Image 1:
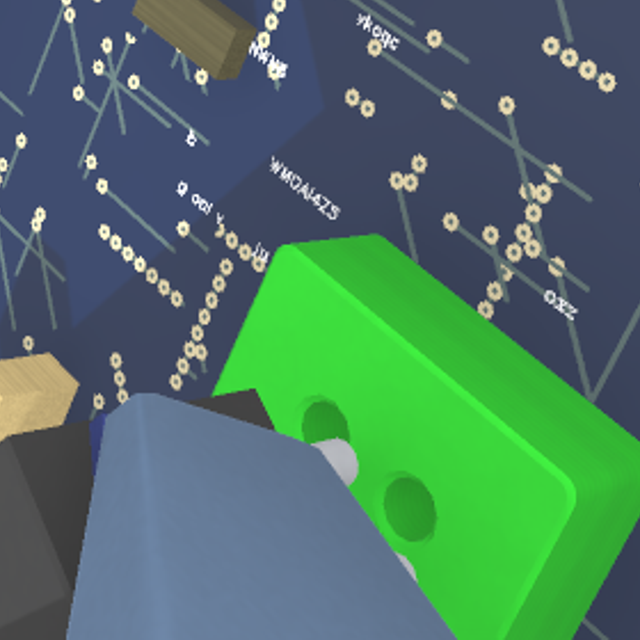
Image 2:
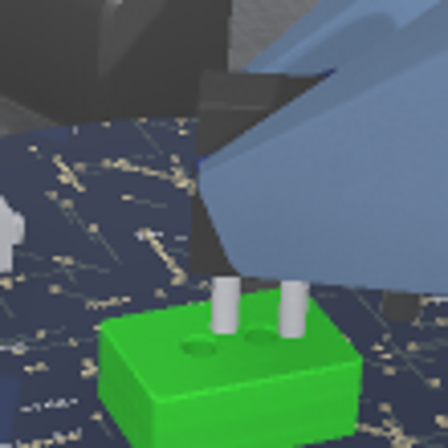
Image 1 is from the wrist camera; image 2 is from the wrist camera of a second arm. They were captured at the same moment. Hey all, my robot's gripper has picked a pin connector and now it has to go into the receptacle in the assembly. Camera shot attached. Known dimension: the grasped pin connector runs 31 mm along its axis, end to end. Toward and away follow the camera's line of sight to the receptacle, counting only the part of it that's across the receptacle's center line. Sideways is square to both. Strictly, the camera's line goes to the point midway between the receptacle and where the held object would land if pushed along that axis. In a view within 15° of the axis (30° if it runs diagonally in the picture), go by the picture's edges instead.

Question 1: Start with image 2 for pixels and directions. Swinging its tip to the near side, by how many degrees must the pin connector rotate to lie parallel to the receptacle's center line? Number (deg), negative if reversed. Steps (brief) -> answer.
Tip at (257, 329)
30 mm back along its center line: (275, 96)
If it were straight, that would be at (275, 96)
The difference has a component of 0.0 px to the far side
At about 4.03 px/mm, that's 0.0 / 4.03 = 0.0 mm
Its tail end leans asin(0.0 / 30) = 0° that way
So: 0
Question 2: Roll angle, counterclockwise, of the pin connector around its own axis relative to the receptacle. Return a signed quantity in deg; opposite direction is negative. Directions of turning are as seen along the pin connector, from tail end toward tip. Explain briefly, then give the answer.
Across its tip, its midline runs from (211, 327) to (303, 332)
Matched to the receptacle, that would run from (215, 337) to (299, 321)
So it's rolled about 25° clockwise
So: -25
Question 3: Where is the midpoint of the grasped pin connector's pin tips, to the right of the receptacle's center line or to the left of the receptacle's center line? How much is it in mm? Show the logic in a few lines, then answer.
Tip at (257, 329), receptacle at (230, 339)
Gap along the axis ≈ 1.6 mm
Pushed straight in, it lands at (256, 341)
Its miss has a component of 25.8 px right
Scale that way ≈ 8.36 px/mm
Offset = 25.8 / 8.36 = 3.1 mm
So: right, 3.1 mm
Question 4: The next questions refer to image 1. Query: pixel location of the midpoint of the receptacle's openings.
(361, 470)
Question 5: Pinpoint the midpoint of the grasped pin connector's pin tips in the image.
(367, 519)
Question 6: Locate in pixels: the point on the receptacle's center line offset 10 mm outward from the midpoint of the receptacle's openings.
(263, 495)
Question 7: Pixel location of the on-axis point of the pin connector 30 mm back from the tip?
(27, 614)
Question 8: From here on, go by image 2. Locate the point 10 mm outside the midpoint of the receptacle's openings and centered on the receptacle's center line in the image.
(235, 266)
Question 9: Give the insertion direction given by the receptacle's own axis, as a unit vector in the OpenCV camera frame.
[-0.02, 0.76, 0.65]
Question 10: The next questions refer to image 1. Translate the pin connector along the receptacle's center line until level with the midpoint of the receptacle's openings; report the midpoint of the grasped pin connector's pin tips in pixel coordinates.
(382, 514)
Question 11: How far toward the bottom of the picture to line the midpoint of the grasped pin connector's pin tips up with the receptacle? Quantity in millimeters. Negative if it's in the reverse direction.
-3.0
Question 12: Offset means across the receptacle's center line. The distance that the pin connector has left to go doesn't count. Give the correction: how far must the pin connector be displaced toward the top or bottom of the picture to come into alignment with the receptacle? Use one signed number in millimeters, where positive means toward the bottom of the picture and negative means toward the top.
-3.0 mm
